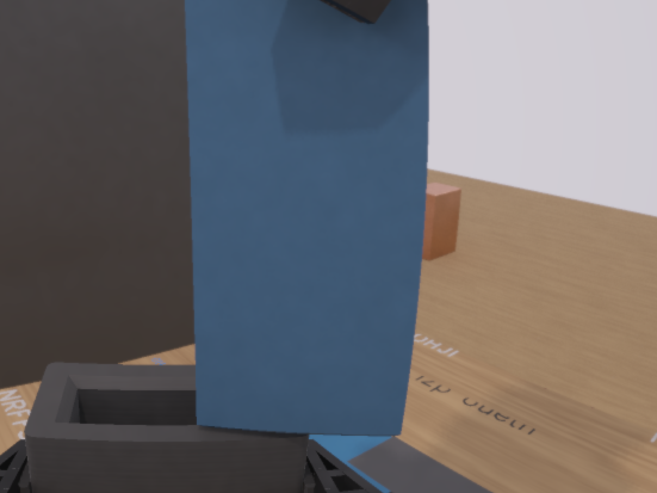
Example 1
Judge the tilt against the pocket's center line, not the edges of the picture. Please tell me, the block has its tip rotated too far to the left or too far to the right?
Too far to the right.

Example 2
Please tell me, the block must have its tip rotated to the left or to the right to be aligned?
To the left.

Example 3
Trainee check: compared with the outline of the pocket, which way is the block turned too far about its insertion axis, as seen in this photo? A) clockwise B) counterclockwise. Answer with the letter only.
A

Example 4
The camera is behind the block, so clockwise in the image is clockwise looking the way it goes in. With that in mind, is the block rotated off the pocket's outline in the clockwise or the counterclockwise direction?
It's rotated off in the clockwise direction.

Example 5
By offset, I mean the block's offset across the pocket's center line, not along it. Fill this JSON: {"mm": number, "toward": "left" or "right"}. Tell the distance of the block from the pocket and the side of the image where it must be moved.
{"mm": 24, "toward": "left"}

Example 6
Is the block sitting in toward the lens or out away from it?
in
